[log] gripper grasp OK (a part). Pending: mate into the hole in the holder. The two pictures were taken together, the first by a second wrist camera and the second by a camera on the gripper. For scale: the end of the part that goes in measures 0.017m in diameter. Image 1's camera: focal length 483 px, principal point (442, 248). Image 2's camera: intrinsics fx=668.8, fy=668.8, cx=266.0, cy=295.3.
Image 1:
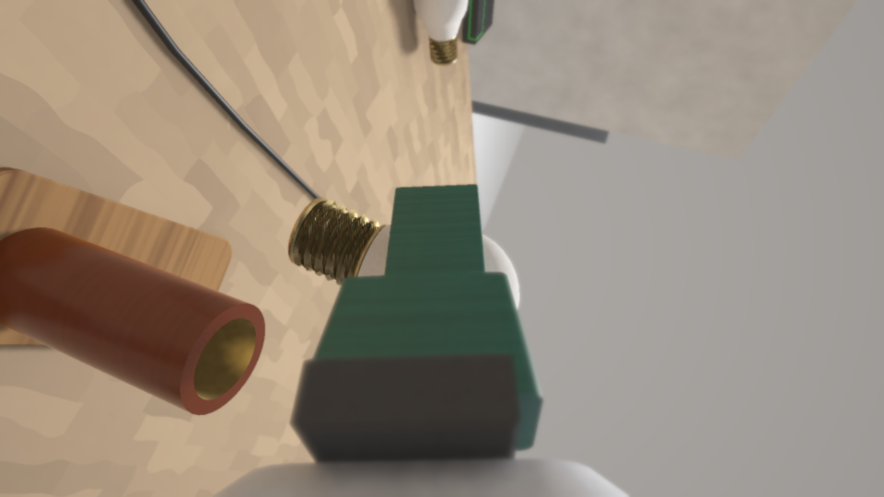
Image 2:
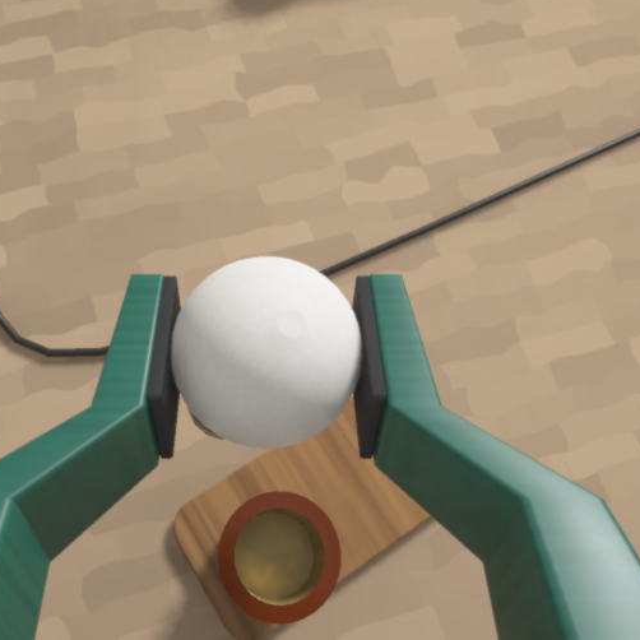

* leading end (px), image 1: (307, 229)
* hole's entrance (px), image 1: (227, 358)
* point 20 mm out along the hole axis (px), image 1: (310, 393)
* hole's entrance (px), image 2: (279, 555)
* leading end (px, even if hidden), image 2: (226, 398)
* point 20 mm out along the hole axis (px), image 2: (290, 555)
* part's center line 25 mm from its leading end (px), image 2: (251, 368)
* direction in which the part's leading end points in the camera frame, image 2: [-0.23, 0.34, 0.91]
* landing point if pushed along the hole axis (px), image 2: (225, 401)
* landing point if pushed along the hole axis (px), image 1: (297, 226)

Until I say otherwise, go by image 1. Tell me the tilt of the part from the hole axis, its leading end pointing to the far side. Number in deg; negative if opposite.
-8

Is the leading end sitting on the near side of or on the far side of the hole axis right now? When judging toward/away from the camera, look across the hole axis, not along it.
far side

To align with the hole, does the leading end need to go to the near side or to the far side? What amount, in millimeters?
4 mm to the near side

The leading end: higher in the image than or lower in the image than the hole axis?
higher

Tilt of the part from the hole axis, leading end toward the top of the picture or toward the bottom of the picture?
up

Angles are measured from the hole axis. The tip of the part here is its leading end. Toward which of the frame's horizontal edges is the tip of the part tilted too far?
Toward the top edge
